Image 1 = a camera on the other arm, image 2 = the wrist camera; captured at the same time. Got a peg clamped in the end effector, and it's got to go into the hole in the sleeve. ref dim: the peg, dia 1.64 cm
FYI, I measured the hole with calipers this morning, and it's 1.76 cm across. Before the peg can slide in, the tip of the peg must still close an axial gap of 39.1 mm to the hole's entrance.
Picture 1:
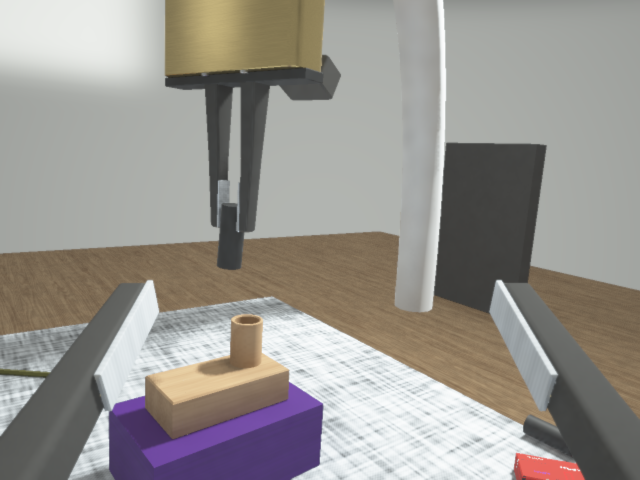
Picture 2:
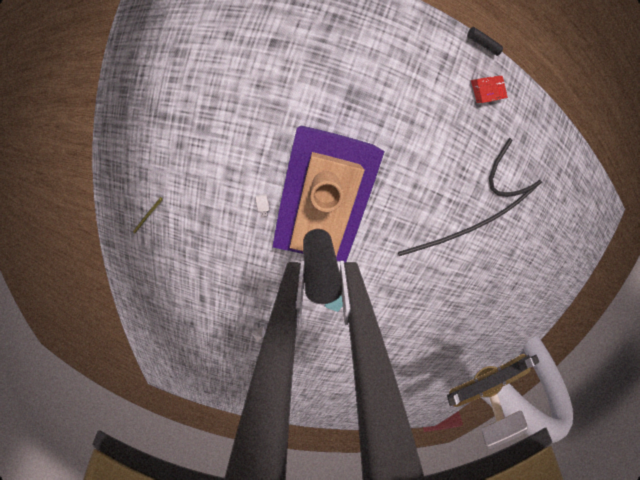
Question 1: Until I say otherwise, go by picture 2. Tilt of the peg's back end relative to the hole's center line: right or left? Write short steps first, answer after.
Tip at (317, 241)
30 mm back along its center line: (321, 273)
If it were straight, that would be at (316, 273)
The difference has a component of 5.0 px right
At about 2.18 px/mm, that's 5.0 / 2.18 = 2.3 mm
Its back end leans asin(2.3 / 30) = 4° that way, so its tip points left
Answer: Right
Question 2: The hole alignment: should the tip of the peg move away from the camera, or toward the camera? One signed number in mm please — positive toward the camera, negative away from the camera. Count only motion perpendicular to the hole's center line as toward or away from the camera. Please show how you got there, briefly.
Picture 2: tip at (317, 241), hole at (327, 197)
Picture 1: tip at (229, 266), hole at (247, 319)
Let g be the gap along the axis, d the offset away from picture 2's camera, and s the offset to the right in picture 2
s ≈ -6.6 mm
In picture 2 it looks 24.4 mm out along the axis: 0.33 g + 0.94 d + 0.06 s = 24.4
In picture 1 it looks 35.2 mm out along the axis: 0.94 g - 0.25 d - 0.22 s = 35.2
Solving: g = 39.3 mm, d = 12.6 mm
Answer: 12.6
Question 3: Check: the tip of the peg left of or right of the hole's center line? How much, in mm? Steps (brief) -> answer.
Tip at (317, 241), hole at (327, 197)
Gap along the axis ≈ 39.1 mm
Pushed straight in, it lands at (317, 214)
Its miss has a component of 9.5 px left
Scale that way ≈ 1.44 px/mm
Offset = 9.5 / 1.44 = 6.6 mm
Answer: Left, 6.6 mm
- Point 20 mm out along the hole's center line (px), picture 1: (248, 291)
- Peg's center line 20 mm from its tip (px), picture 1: (231, 237)
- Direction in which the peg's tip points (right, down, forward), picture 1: [-0.12, 0.97, 0.21]
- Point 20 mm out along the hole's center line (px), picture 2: (327, 207)
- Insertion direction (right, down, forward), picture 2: [0.00, -0.48, 0.87]
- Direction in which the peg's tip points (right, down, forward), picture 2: [-0.08, -0.48, 0.87]
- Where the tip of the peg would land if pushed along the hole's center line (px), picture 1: (227, 321)
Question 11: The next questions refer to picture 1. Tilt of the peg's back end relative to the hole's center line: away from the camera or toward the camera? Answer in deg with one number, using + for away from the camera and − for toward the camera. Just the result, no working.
-3
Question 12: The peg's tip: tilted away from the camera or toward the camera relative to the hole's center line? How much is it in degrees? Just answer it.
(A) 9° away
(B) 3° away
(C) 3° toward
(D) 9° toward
B
